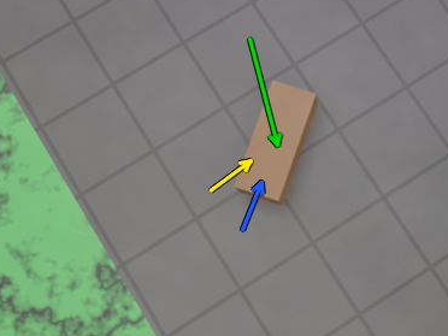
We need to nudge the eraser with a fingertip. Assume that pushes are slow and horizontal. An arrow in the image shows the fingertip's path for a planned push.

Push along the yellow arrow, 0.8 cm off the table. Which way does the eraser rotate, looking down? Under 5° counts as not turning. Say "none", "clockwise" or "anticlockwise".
anticlockwise
